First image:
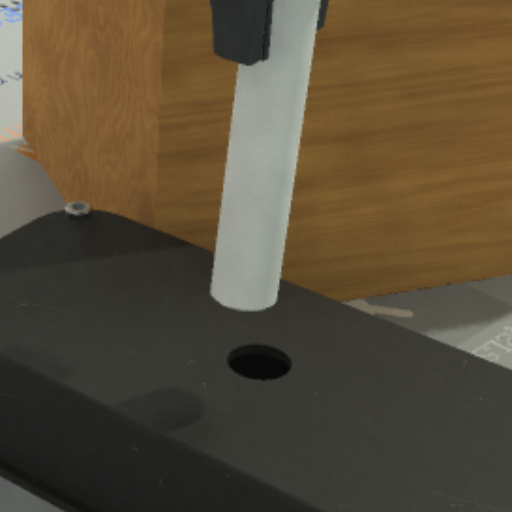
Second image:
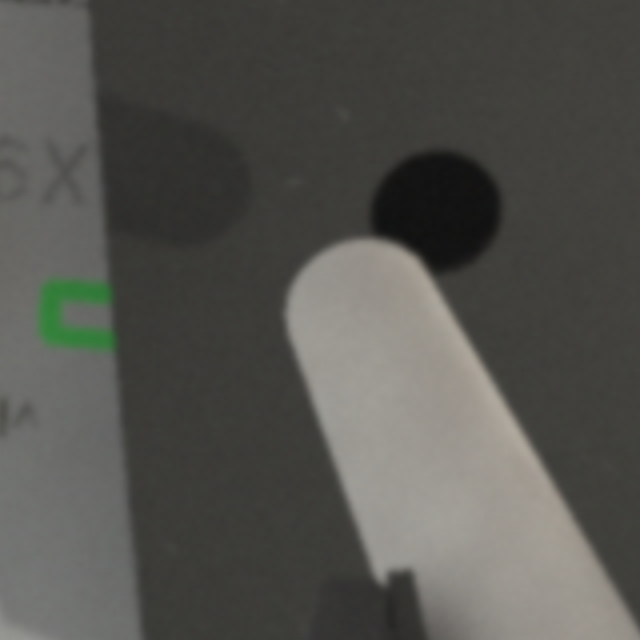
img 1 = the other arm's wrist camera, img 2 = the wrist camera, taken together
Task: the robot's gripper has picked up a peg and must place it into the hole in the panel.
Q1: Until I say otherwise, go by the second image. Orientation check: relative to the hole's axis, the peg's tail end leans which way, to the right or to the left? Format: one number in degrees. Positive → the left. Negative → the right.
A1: -5.8

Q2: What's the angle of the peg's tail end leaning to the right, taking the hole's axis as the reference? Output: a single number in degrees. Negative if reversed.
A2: 5.8
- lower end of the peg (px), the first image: (243, 297)
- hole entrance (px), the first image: (259, 361)
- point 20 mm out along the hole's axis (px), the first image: (268, 259)
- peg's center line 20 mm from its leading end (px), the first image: (258, 181)
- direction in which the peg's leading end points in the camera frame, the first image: [-0.07, 0.90, 0.43]
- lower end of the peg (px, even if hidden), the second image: (359, 306)
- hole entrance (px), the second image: (436, 213)
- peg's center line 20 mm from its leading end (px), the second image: (421, 438)
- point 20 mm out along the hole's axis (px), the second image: (473, 315)
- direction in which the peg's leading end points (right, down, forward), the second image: [-0.16, -0.32, 0.93]
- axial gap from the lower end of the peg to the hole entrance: 16.4 mm
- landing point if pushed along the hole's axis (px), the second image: (342, 223)
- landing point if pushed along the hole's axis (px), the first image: (236, 382)
